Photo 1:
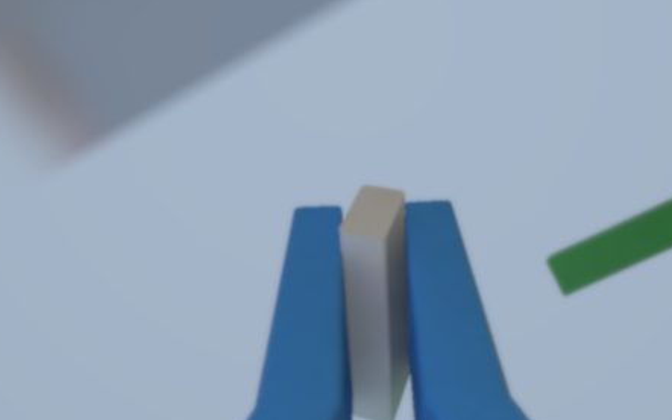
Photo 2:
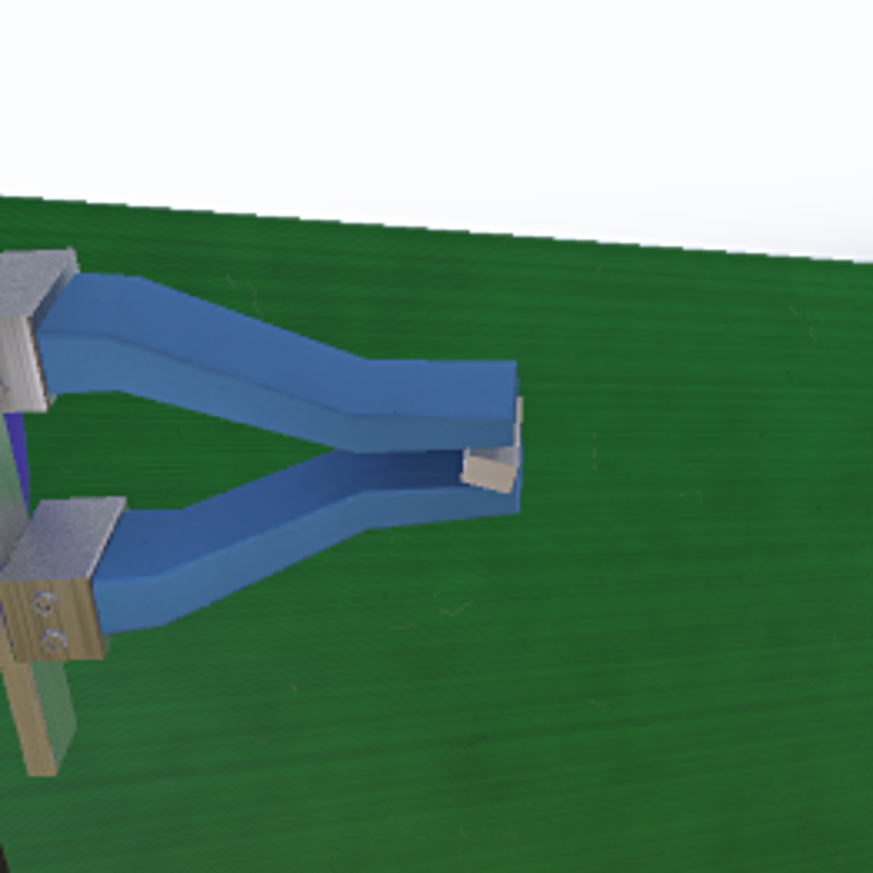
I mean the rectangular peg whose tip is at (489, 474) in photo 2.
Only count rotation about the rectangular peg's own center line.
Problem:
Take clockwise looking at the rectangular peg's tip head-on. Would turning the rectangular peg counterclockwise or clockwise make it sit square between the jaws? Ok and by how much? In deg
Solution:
counterclockwise, 19°
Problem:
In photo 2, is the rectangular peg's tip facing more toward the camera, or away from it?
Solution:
toward
